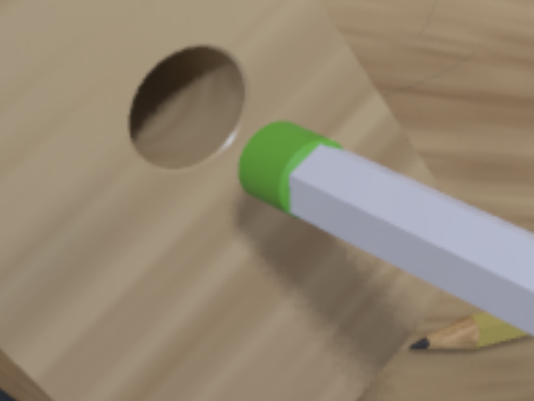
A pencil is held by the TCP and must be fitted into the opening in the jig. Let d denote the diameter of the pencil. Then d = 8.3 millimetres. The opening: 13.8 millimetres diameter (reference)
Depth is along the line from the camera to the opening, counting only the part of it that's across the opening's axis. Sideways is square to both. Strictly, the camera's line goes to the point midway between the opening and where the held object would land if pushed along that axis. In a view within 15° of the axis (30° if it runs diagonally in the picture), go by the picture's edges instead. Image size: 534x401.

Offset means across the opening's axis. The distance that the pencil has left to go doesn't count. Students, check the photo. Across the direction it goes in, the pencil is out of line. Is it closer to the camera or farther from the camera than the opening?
Farther

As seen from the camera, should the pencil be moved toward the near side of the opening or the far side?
near

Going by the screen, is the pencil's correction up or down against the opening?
The correction is up on the screen.

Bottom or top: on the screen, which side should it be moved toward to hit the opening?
top

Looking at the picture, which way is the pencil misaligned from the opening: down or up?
Down
